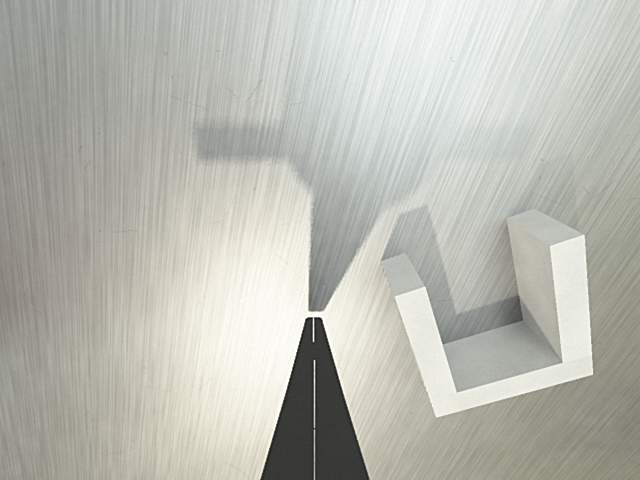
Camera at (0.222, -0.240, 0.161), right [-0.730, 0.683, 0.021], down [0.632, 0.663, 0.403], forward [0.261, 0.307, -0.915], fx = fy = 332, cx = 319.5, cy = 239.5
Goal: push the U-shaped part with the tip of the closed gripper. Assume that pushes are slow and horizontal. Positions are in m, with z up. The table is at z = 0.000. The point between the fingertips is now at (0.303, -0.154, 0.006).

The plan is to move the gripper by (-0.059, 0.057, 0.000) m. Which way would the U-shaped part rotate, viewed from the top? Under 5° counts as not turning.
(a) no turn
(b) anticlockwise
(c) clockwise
a

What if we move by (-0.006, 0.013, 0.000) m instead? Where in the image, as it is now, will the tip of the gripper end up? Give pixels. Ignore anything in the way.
(336, 328)

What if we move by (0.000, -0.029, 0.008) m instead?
(276, 298)

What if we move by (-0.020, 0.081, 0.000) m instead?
(425, 378)

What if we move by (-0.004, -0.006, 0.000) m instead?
(311, 310)
